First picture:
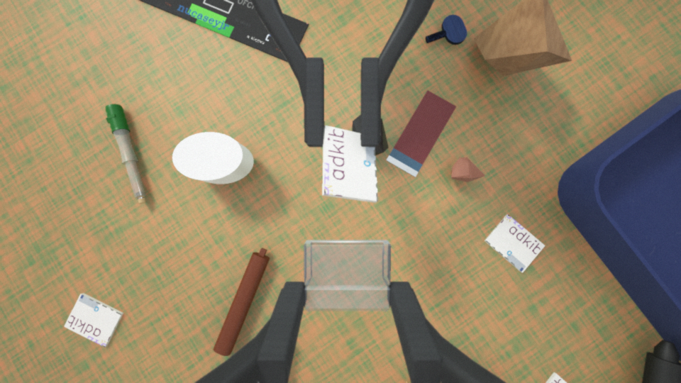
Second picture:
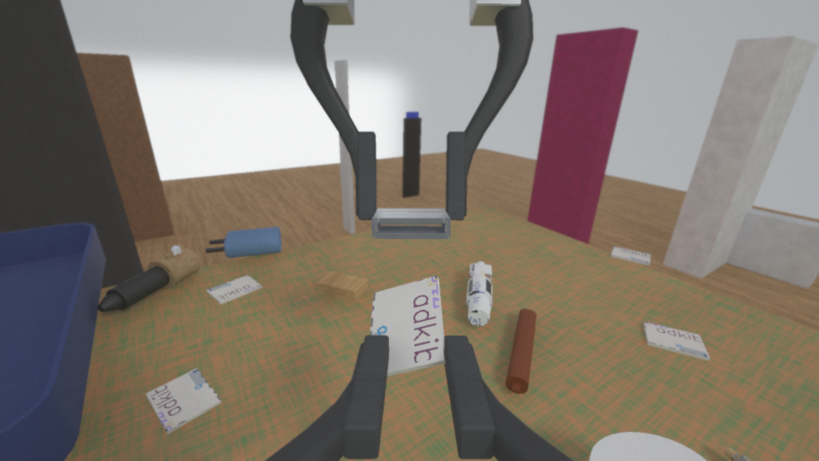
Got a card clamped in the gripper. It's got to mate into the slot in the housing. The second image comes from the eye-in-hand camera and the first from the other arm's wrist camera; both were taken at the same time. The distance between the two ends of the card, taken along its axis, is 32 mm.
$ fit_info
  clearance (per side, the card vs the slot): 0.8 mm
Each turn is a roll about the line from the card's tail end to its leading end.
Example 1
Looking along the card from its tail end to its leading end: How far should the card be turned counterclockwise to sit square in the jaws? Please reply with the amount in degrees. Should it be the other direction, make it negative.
-22
